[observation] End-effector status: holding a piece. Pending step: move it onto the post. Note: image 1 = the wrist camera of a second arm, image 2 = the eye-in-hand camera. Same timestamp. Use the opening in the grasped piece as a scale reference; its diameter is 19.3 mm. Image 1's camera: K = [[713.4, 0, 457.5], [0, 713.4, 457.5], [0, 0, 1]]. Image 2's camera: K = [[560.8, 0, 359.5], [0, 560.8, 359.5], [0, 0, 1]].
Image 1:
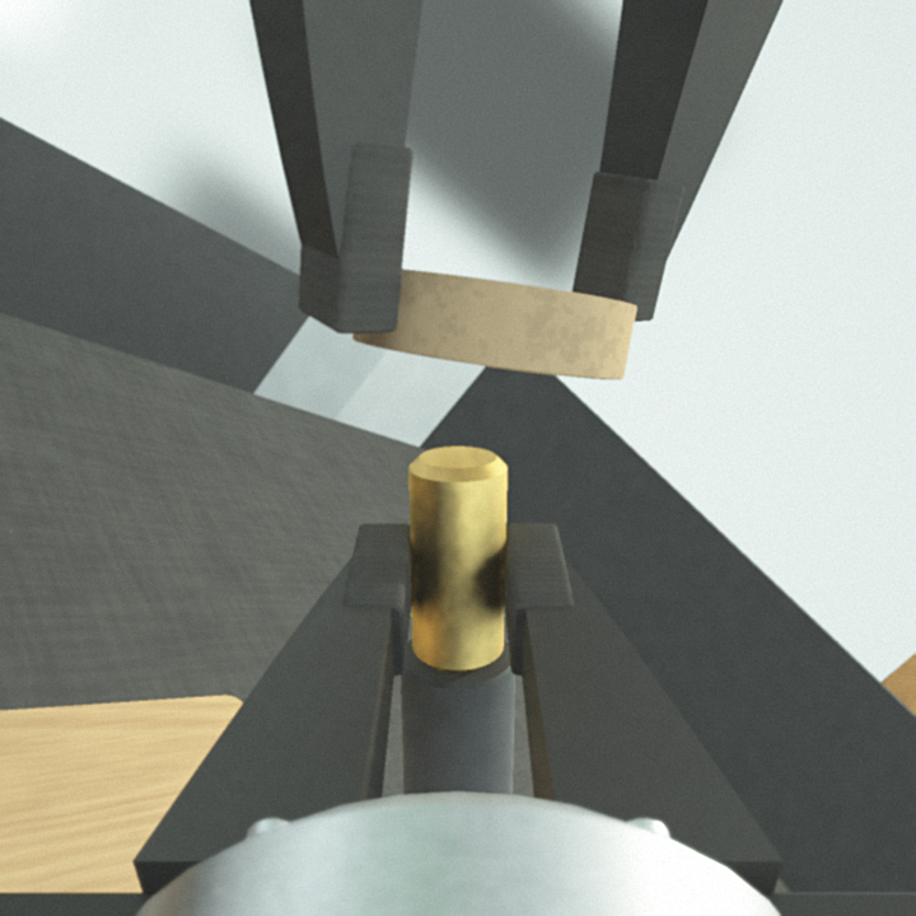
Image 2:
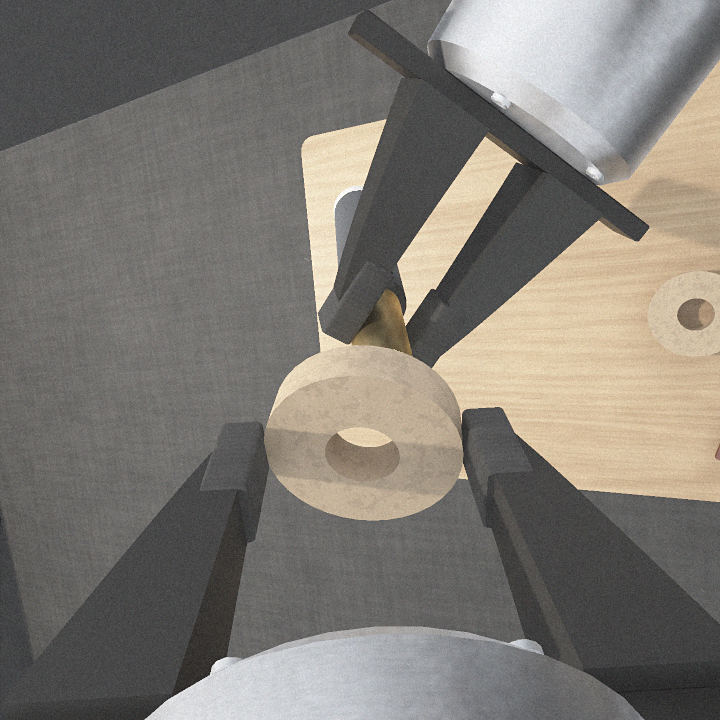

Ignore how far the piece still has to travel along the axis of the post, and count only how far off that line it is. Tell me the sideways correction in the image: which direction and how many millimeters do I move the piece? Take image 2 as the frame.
Right, 7.1 mm
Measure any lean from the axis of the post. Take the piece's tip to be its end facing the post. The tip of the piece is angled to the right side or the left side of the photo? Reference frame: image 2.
It is angled to the right side.
